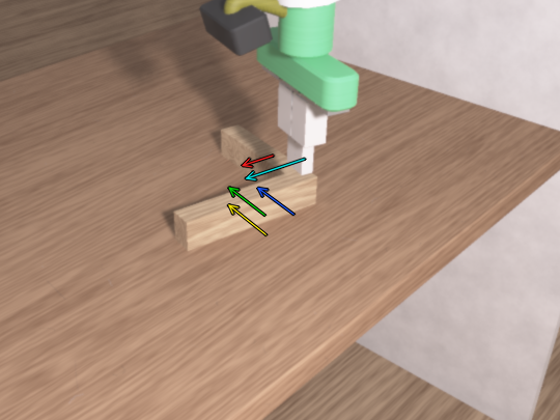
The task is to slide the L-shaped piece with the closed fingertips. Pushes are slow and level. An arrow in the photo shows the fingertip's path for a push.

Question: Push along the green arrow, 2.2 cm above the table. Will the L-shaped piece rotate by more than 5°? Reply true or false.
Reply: true
